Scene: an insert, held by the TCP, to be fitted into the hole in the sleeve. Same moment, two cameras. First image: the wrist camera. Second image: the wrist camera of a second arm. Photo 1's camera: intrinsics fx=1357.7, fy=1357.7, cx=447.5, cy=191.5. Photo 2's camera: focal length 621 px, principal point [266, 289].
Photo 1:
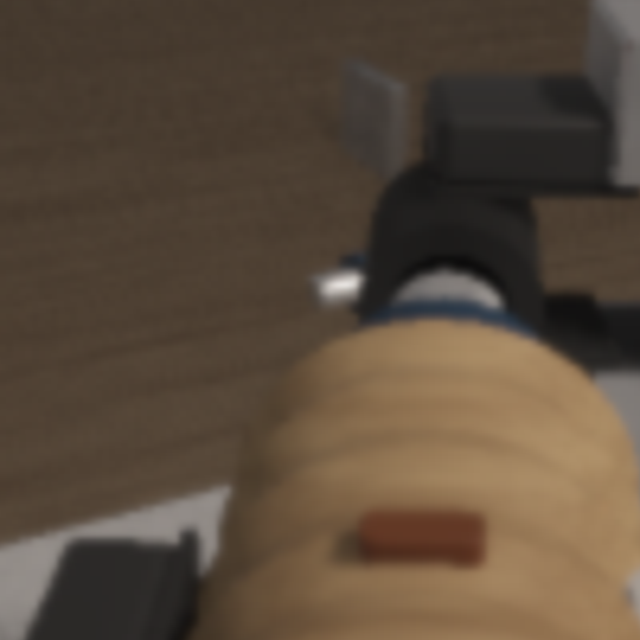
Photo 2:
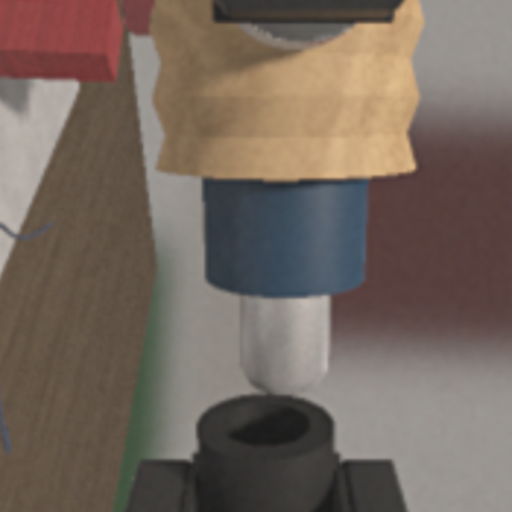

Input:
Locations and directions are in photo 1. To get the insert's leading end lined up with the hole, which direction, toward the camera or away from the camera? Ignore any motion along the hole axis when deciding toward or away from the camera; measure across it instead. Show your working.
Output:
Photo 1: tip at [446, 317], hole at [450, 308]
Photo 2: tip at [284, 379], hole at [265, 423]
Let g be the gap along the axis, d the offset away from photo 1's camera, and s the offset to the right in photo 1
s ≈ -0.4 mm
In photo 1 it looks 1.1 mm out along the axis: 0.48 g + 0.88 d = 1.1
In photo 2 it looks 7.2 mm out along the axis: 0.88 g - 0.47 s = 7.2
Solving: g = 8.0 mm, d = -3.1 mm
Answer: away

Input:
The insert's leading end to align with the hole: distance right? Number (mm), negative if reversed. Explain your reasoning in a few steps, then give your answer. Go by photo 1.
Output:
Tip at [446, 317], hole at [450, 308]
Gap along the axis ≈ 7.9 mm
Pushed straight in, it lands at [448, 286]
Its miss has a component of 3.4 px left
Scale that way ≈ 7.94 px/mm
Offset = 3.4 / 7.94 = 0.4 mm
Answer: 0.4
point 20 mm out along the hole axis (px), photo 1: [446, 394]
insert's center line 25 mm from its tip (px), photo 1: [440, 436]
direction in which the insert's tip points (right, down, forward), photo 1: [0.02, -0.41, 0.91]
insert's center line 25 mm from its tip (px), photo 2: [284, 233]
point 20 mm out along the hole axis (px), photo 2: [264, 312]
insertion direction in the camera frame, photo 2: [0.01, 0.96, 0.27]
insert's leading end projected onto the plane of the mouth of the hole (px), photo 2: [284, 422]
